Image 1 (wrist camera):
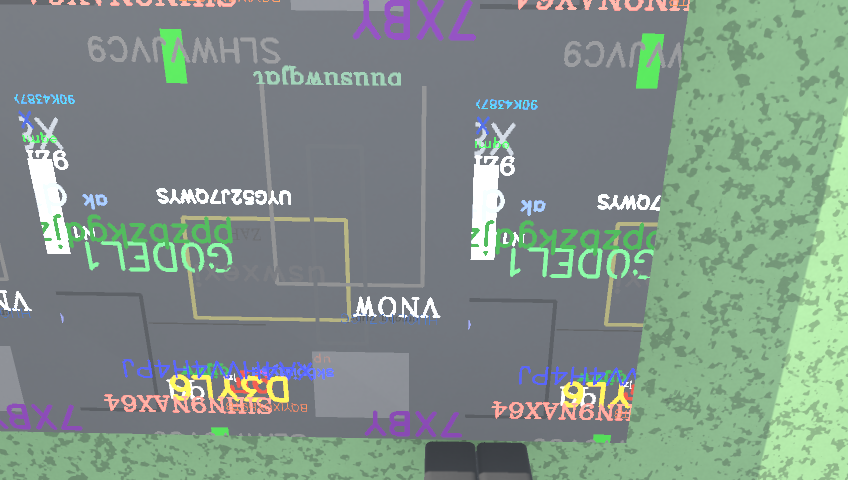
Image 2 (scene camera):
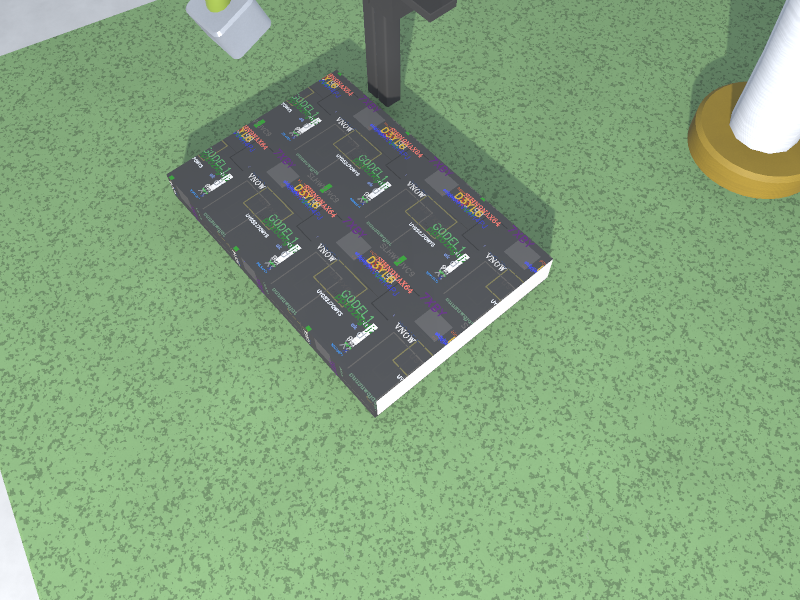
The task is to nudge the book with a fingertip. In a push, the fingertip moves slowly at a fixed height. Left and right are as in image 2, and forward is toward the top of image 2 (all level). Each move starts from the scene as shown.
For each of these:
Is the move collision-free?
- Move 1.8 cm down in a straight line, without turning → No
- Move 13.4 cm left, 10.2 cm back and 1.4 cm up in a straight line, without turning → No
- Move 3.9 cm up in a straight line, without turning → Yes
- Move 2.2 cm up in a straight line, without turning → Yes
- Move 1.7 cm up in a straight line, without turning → Yes
